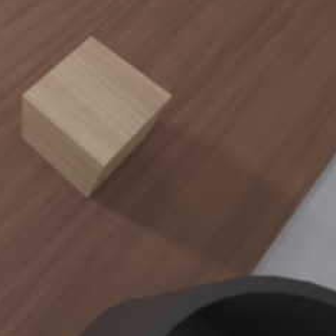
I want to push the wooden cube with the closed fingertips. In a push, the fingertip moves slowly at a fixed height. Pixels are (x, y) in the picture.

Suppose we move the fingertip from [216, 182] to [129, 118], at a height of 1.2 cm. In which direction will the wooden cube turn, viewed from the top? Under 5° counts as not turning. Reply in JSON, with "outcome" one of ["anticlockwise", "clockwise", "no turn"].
{"outcome": "anticlockwise"}
